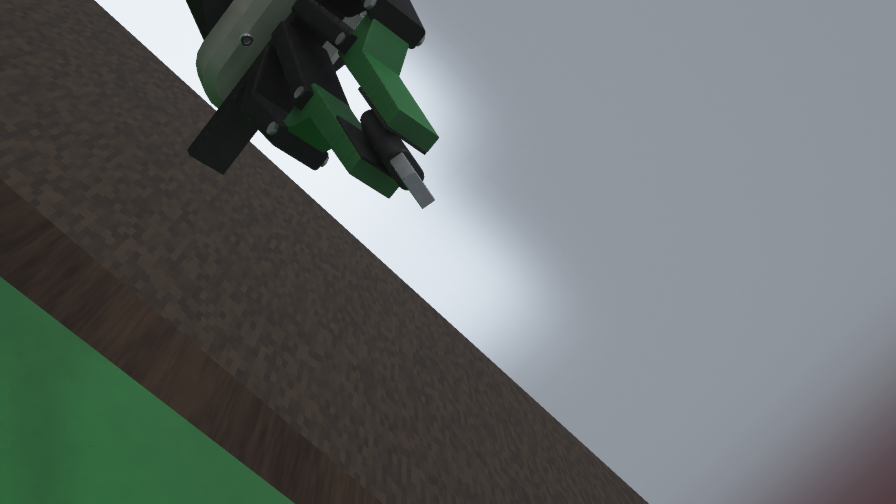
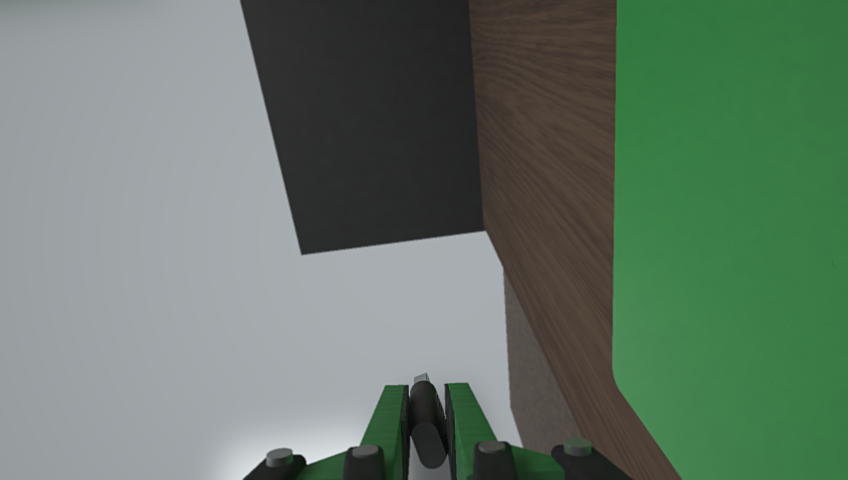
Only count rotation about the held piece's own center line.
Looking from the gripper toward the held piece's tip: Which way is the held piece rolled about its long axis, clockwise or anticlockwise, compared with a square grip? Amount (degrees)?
Anticlockwise, 18.5°

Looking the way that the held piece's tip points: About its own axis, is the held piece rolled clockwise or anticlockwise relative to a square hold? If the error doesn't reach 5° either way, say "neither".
Anticlockwise

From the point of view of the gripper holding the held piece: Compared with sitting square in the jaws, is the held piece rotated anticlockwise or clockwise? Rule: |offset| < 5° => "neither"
Anticlockwise
